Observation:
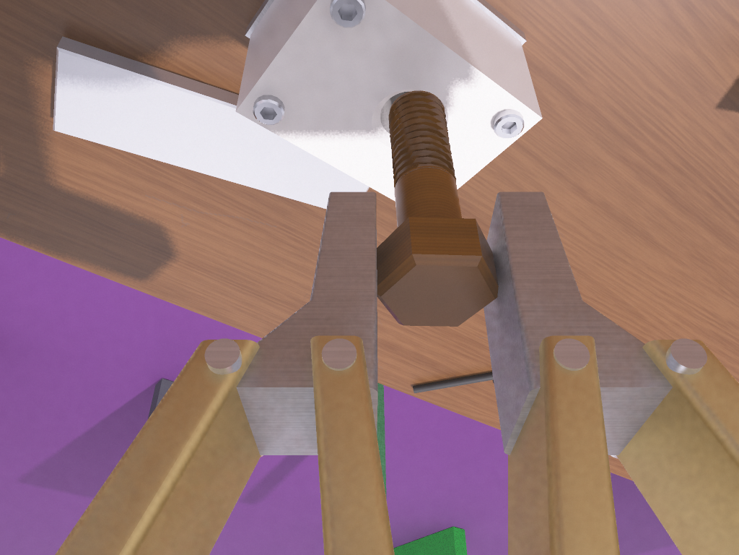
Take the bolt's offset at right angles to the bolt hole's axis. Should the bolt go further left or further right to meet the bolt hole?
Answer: left
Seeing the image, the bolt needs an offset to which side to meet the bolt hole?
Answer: The left
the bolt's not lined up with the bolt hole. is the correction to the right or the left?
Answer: to the left
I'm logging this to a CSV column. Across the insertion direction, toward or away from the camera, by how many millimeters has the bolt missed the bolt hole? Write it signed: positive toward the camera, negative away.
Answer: 8.8
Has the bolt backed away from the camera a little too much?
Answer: No
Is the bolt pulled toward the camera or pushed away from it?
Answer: pulled
